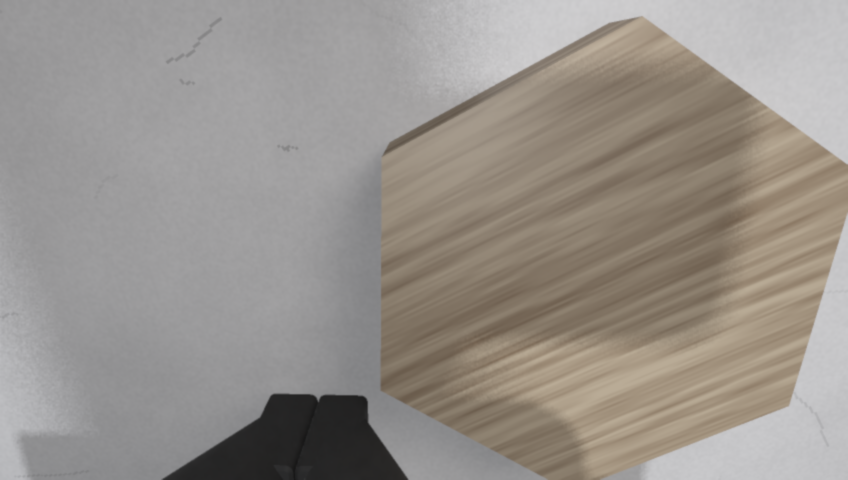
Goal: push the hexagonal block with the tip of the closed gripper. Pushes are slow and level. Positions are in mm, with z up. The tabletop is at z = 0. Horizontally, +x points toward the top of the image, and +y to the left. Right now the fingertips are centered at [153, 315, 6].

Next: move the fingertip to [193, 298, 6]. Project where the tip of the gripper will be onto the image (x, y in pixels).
[420, 209]

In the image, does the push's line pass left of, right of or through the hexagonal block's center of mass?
Left of it

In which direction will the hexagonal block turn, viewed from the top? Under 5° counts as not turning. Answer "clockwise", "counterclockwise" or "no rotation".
clockwise

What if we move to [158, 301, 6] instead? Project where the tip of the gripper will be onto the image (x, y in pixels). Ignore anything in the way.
[407, 411]

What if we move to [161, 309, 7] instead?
[353, 402]
